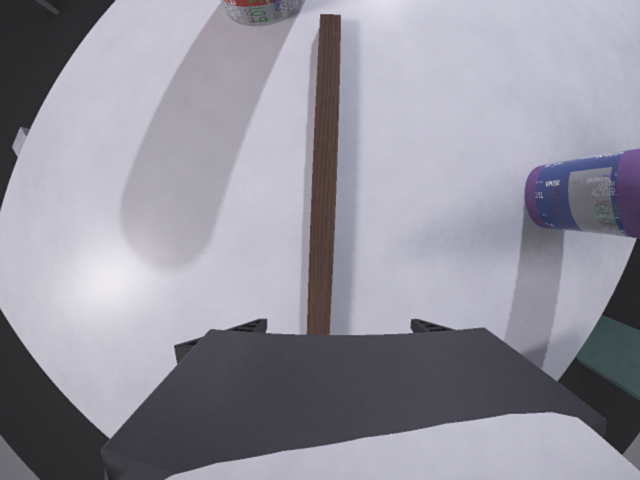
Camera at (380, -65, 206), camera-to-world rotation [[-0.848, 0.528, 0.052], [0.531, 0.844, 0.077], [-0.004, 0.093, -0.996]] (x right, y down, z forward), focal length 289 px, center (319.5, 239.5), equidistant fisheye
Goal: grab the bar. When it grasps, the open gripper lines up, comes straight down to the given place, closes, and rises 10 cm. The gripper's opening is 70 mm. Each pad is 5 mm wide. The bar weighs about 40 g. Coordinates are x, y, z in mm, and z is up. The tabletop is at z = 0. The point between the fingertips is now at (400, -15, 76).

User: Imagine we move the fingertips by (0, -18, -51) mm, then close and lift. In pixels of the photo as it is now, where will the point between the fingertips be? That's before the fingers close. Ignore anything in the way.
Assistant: (320, 272)

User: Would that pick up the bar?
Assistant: No

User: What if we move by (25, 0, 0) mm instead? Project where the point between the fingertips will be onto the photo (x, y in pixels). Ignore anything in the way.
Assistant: (296, 349)

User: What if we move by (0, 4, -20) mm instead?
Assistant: (342, 317)

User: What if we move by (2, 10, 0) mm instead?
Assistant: (347, 342)

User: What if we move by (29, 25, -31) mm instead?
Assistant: (317, 360)

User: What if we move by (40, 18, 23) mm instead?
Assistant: (288, 414)

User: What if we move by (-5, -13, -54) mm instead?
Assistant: (331, 273)

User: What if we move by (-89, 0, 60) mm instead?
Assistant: (575, 237)

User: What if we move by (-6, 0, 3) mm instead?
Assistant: (350, 321)
